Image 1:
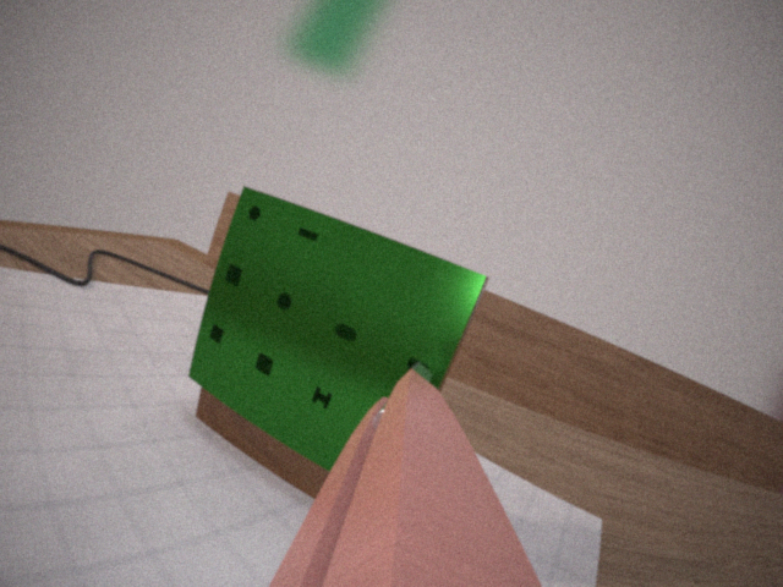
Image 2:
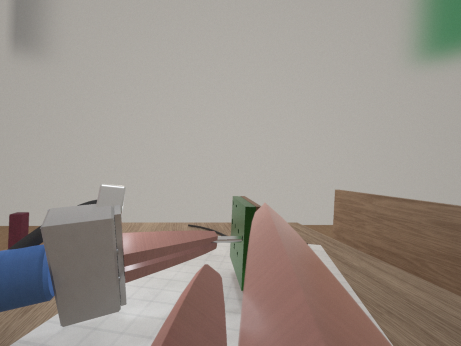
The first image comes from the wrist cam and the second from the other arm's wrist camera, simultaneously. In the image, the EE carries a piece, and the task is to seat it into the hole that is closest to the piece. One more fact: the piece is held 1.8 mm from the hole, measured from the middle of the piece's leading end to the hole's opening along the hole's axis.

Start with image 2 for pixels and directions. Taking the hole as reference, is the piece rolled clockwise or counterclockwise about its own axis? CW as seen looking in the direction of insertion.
Clockwise

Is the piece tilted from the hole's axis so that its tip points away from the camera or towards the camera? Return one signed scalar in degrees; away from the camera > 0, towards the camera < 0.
+4

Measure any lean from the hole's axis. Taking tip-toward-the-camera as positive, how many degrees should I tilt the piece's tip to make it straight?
4 degrees

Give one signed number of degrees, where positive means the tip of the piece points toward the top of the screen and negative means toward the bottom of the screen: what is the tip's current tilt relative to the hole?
2

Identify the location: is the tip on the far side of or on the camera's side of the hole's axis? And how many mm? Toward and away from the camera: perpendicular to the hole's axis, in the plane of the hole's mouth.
Camera's side, 2 mm

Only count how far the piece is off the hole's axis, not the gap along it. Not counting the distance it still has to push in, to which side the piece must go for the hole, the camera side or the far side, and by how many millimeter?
To the far side, 2 mm.

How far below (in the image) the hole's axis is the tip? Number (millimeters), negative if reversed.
+2

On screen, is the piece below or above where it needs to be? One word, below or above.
below
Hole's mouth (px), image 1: (417, 366)
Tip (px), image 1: (421, 372)
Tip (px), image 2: (241, 239)
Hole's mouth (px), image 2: (242, 237)
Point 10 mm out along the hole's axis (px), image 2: (234, 237)
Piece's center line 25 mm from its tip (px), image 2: (221, 239)
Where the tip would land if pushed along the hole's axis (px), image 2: (242, 239)
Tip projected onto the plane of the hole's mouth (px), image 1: (422, 371)

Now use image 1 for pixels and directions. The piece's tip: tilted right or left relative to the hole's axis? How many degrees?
Left, 4°
